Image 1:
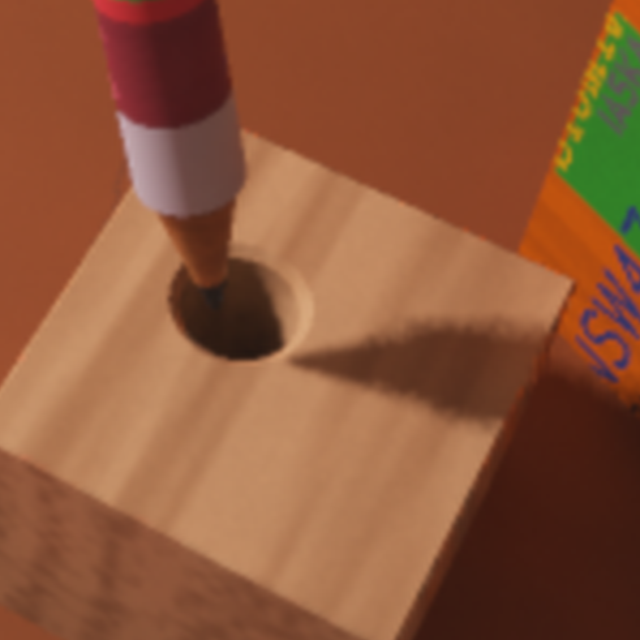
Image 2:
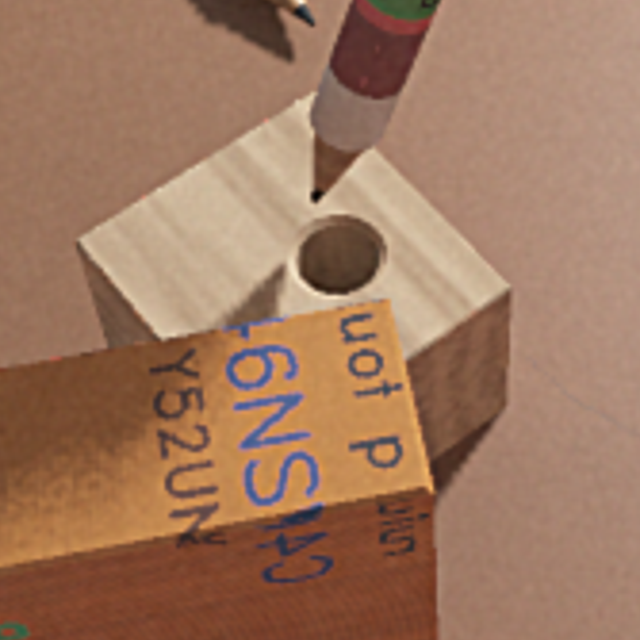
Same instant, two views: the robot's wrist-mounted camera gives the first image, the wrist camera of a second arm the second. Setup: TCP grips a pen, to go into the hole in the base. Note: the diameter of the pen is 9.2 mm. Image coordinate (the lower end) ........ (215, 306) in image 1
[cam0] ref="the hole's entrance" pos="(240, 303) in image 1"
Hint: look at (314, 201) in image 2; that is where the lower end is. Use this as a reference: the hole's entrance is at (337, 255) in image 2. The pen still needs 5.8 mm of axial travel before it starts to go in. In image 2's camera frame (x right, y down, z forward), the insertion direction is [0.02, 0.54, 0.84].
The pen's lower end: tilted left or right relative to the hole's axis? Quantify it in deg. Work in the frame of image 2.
left, 19.2°

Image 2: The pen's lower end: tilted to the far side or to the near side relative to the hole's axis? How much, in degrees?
near side, 4.5°

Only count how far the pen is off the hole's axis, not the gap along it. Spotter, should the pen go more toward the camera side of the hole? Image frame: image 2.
Yes

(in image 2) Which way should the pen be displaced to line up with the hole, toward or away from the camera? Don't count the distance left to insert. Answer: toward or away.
toward
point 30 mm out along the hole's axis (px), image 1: (283, 99)
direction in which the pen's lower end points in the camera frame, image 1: [0.24, 0.78, 0.58]
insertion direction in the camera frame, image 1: [0.03, 0.61, 0.79]
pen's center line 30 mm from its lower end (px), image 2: (383, 30)
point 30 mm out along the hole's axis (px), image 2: (322, 107)
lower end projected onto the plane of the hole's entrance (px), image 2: (317, 227)
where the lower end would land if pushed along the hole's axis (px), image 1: (209, 341)

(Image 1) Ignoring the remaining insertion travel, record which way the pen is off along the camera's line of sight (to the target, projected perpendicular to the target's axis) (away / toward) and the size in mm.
Toward, 4.6 mm

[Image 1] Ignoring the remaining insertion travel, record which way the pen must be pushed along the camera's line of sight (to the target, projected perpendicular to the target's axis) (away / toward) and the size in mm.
Away, 4.6 mm
